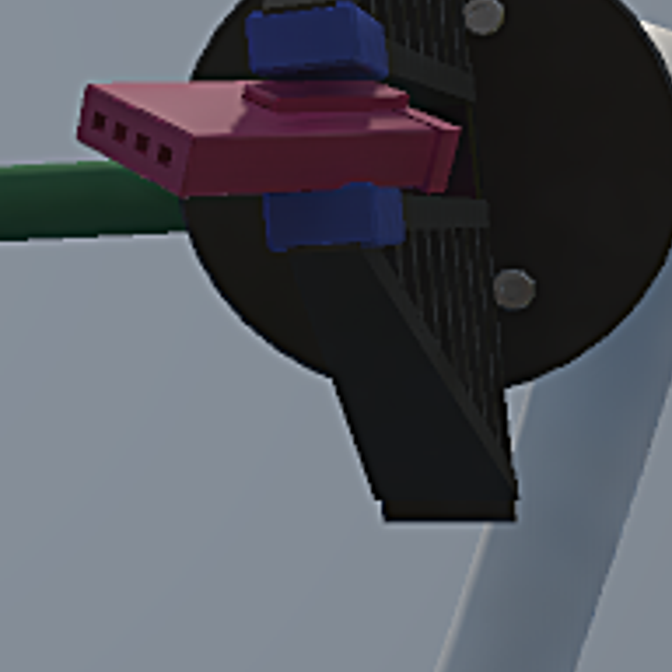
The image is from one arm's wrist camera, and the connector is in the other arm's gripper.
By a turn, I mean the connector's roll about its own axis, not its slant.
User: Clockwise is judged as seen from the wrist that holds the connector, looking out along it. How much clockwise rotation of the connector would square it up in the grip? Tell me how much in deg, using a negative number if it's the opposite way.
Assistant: 25
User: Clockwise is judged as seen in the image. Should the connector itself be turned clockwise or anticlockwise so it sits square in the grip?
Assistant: anticlockwise
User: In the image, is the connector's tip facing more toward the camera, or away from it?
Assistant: toward
